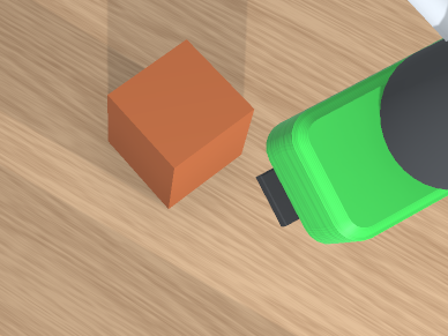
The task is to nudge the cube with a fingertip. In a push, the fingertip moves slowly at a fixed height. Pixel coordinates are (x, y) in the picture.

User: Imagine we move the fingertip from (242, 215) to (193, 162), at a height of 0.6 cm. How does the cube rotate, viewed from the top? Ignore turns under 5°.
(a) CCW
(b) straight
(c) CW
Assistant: b
